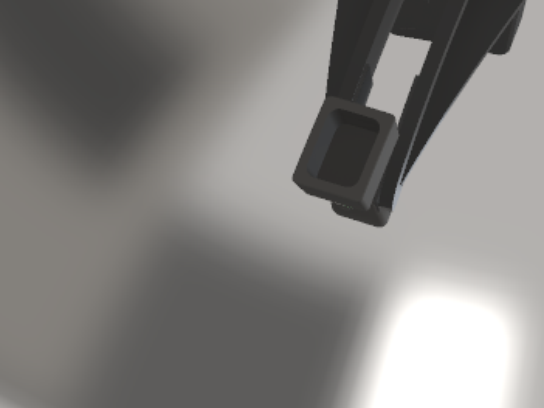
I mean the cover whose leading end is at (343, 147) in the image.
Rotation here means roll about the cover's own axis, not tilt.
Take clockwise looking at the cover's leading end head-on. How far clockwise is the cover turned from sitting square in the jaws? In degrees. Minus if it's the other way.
+5
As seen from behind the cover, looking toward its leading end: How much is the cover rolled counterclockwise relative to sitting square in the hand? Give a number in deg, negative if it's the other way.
+5
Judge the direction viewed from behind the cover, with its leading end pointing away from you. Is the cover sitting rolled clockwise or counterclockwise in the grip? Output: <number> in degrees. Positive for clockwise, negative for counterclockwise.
-5
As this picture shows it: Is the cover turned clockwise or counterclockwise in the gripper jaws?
clockwise
